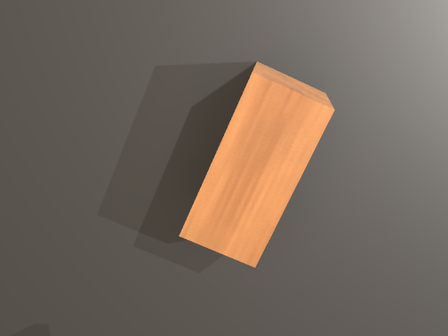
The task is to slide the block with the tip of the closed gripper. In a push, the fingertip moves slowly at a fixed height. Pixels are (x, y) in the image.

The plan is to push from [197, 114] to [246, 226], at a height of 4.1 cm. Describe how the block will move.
It slides, and turns counterclockwise by about 35° (seen from above).
